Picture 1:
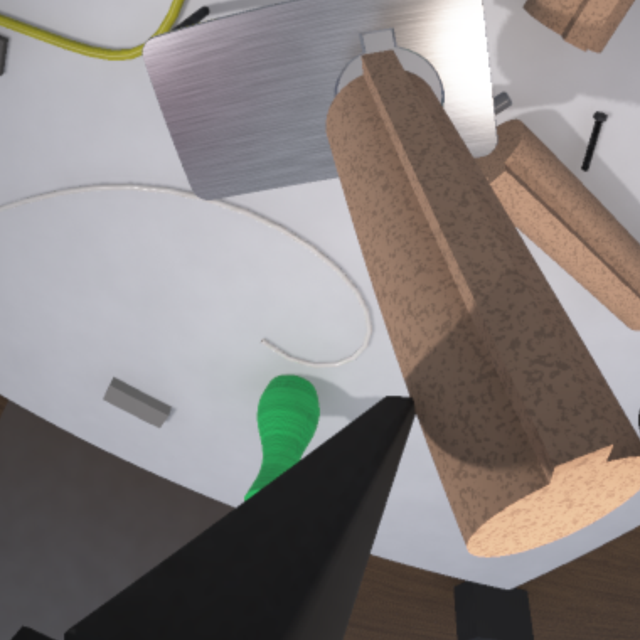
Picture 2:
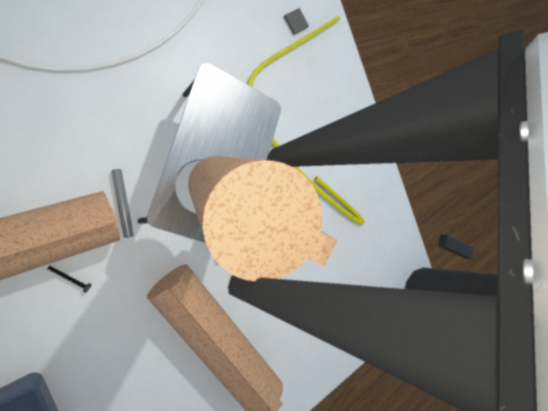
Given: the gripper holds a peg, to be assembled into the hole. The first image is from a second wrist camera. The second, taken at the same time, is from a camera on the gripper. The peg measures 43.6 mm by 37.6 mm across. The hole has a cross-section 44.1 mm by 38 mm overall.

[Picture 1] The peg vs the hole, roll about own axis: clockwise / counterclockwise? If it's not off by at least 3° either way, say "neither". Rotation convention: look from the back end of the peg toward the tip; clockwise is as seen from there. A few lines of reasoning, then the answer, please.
Across its tip, its midline runs from [326, 132] to [437, 109]
Matched to the hole, that would run from [327, 137] to [437, 105]
So it's rolled about 6° clockwise
=> clockwise
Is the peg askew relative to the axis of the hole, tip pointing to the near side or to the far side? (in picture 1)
near side
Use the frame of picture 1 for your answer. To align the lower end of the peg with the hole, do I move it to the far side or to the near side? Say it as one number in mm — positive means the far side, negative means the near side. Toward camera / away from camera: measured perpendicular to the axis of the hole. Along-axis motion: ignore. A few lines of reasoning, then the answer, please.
Picture 1: tip at [383, 120], hole at [389, 98]
Picture 2: tip at [217, 184], hole at [202, 187]
Let g be the gap along the axis, d the offset away from picture 1's camera, and s the offset to the right in picture 1
s ≈ -0.7 mm
In picture 1 it looks 7.4 mm out along the axis: 0.39 g + 0.92 d = 7.4
In picture 2 it looks 9.4 mm out along the axis: 0.33 g - 0.51 d - 0.79 s = 9.4
Solving: g = 23.7 mm, d = -2.0 mm
=> 2.0
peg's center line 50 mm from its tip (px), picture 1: [425, 217]
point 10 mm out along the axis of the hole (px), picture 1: [387, 109]
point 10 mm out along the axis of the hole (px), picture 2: [207, 185]
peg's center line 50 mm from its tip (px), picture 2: [227, 192]
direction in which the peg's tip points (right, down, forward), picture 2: [-0.27, -0.13, 0.95]
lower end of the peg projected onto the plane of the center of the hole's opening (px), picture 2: [205, 188]
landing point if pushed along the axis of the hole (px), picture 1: [388, 93]
